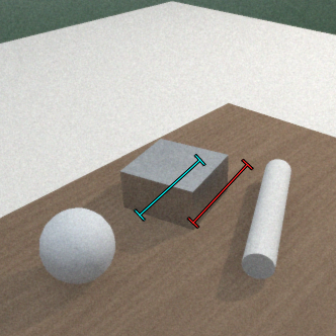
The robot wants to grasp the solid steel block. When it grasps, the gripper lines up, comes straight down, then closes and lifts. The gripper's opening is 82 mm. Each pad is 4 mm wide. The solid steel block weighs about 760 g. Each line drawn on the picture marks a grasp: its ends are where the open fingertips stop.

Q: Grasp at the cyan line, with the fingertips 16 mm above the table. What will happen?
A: It's held firmly, and lifts cleanly.
